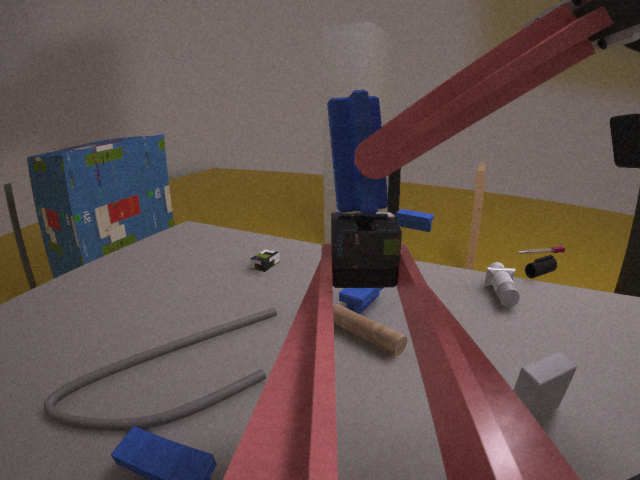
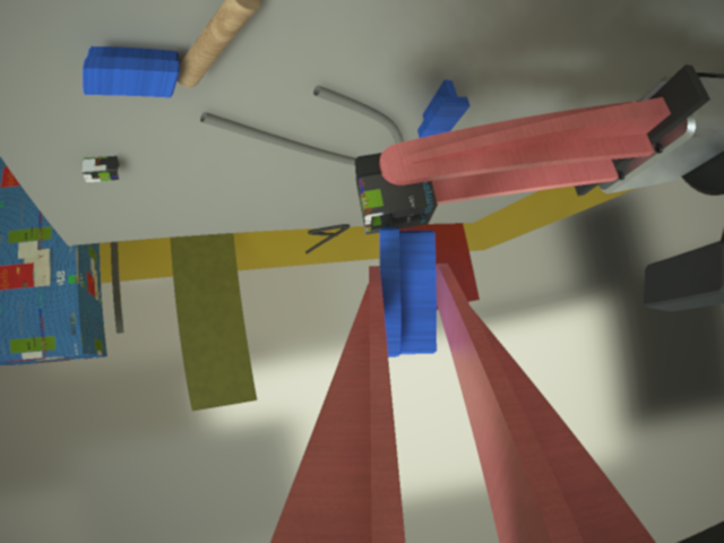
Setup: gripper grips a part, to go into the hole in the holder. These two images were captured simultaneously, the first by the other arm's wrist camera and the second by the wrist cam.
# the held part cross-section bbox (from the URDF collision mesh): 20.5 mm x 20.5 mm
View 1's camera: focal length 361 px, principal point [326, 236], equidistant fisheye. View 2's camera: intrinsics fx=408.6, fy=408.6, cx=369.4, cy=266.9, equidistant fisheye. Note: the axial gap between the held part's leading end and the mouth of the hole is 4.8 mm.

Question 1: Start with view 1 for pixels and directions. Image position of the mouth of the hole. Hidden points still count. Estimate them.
[364, 221]
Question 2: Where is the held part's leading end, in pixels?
[365, 211]
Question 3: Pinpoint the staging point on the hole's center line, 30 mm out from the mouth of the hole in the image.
[366, 147]
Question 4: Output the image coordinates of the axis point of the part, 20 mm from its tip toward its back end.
[361, 161]
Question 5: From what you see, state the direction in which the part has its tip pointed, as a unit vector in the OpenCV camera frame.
[0.09, 0.98, 0.19]
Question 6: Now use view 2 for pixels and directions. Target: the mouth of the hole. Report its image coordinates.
[399, 220]
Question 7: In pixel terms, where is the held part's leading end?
[407, 231]
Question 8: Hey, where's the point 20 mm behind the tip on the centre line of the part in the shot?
[408, 283]
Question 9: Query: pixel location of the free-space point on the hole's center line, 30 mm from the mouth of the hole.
[414, 296]
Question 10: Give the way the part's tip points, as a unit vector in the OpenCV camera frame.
[-0.01, -1.00, 0.09]
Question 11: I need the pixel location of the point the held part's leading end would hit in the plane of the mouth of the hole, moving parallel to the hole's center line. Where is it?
[405, 219]
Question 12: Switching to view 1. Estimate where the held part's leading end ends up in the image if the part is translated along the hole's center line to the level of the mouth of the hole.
[365, 223]
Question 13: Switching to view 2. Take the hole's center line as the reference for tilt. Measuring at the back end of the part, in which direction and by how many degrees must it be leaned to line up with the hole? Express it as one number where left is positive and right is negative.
-10°
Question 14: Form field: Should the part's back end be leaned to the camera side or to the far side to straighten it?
The back end should be leaned 4° to the camera side.
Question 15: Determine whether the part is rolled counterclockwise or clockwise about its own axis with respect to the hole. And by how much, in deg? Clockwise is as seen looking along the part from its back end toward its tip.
6° counterclockwise
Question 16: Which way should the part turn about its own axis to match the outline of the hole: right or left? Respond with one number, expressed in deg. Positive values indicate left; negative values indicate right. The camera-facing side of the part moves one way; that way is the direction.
-6
